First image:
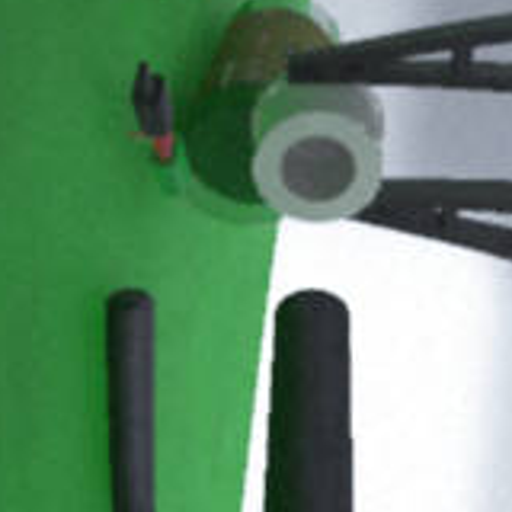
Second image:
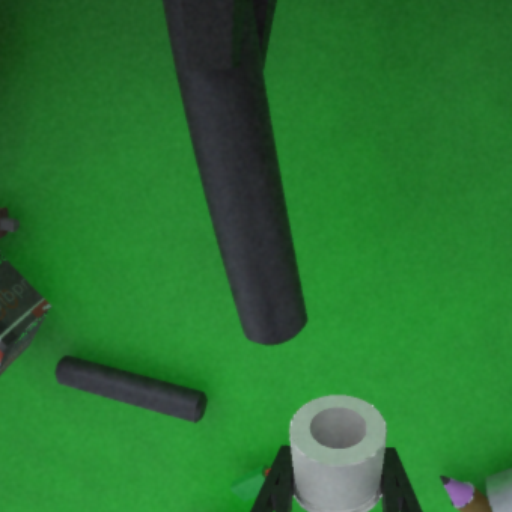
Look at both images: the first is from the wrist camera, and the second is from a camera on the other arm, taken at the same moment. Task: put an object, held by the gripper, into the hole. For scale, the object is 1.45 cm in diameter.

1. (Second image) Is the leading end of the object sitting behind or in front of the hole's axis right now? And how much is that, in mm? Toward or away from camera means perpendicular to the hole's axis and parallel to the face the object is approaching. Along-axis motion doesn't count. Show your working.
The second image: tip at x=277, y=331, hole at x=338, y=427
The first image: tip at x=312, y=308, hole at x=317, y=169
Let g be the gap along the axis, d the offset away from the second image's camera, and s the offset to the right in the second image
s ≈ -13.8 mm
In the second image it looks 20.9 mm out along the axis: 0.69 g + 0.72 d + 0.06 s = 20.9
In the first image it looks -0.9 mm across the axis (right is positive): -0.99 d - 0.11 s = -0.9
Solving: g = 28.9 mm, d = 2.4 mm
=> Behind, 2.4 mm
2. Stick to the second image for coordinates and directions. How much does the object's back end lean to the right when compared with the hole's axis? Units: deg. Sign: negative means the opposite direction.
-8
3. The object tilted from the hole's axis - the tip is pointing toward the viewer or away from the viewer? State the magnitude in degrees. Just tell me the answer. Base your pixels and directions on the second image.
Toward, 1 degree
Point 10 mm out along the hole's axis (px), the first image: x=317, y=192
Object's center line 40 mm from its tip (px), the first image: x=308, y=487
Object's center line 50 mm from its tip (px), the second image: x=225, y=102
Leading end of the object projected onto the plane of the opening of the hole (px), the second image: x=286, y=423
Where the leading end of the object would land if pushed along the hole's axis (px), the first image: x=313, y=228
